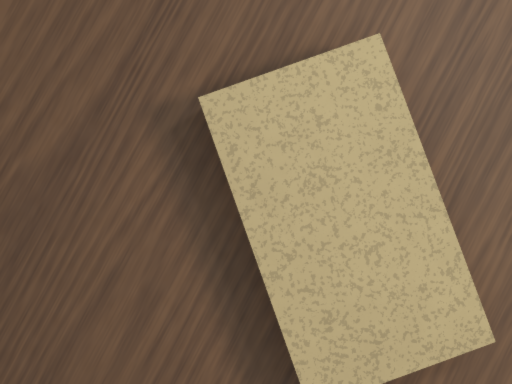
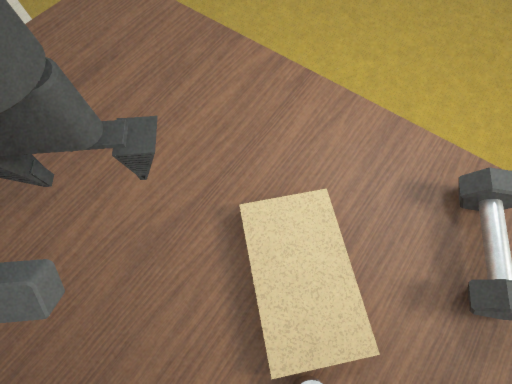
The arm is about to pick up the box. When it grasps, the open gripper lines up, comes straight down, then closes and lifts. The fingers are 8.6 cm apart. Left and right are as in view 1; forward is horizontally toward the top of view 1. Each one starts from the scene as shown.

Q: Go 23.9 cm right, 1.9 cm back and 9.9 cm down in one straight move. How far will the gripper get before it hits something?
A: About 22.8 cm

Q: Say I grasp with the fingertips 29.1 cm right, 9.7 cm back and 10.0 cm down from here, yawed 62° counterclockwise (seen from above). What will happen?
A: It slips out as the fingers close.

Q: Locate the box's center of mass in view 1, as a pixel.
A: (341, 218)
